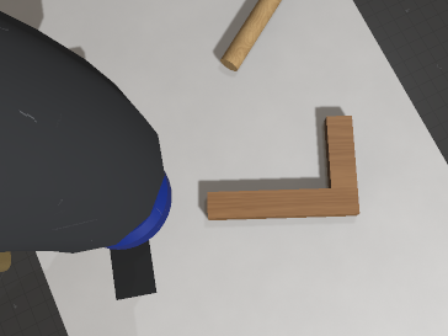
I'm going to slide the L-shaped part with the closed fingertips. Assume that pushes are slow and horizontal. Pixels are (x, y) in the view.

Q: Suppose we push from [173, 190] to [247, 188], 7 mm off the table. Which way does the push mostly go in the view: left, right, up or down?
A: right

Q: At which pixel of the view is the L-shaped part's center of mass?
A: [302, 186]

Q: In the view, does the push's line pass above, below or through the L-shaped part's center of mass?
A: Through it

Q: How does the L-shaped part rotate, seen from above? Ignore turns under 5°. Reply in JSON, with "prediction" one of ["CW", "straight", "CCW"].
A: {"prediction": "straight"}
